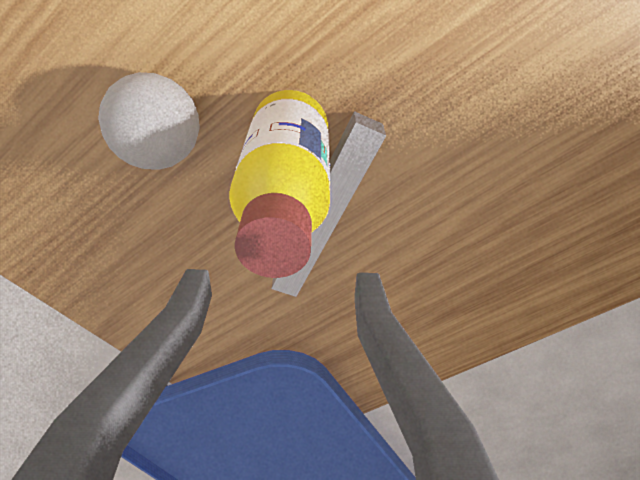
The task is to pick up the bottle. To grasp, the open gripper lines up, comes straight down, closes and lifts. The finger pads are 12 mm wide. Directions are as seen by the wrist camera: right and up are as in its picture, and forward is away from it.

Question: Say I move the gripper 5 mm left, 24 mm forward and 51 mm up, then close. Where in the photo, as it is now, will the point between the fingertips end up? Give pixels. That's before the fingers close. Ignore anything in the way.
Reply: (275, 139)

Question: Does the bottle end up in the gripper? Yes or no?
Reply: No

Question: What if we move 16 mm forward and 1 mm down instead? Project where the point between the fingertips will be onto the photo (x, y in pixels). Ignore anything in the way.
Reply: (286, 282)

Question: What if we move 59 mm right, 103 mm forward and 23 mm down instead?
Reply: (407, 308)

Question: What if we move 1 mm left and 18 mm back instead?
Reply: (274, 291)

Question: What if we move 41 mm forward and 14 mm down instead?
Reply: (291, 309)

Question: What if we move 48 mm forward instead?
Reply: (292, 273)

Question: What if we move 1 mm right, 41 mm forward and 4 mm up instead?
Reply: (294, 266)

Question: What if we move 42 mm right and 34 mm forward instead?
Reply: (395, 277)

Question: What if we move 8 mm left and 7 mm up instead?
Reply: (258, 263)
